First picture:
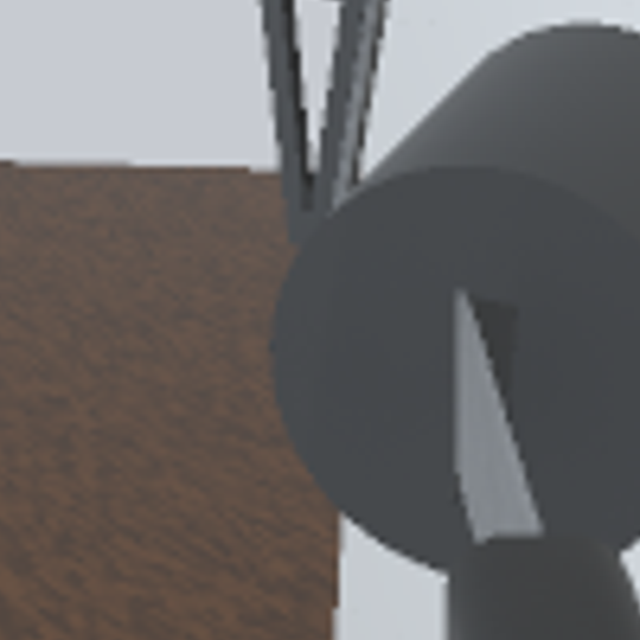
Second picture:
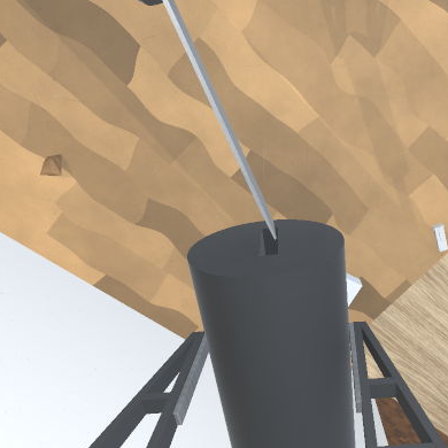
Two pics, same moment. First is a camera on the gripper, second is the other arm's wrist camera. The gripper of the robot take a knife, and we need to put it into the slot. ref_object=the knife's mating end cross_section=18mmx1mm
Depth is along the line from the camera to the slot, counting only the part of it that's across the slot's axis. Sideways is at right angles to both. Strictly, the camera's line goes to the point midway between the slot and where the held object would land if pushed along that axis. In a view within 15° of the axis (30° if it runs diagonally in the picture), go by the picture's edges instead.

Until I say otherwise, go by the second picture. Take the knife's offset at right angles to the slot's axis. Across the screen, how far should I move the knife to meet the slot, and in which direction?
2 mm to the left
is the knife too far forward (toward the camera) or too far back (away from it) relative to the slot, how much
too far forward, 5 mm
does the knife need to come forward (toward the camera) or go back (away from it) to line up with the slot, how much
back, 5 mm
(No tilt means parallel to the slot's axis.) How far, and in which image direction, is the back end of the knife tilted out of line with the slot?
17° to the left
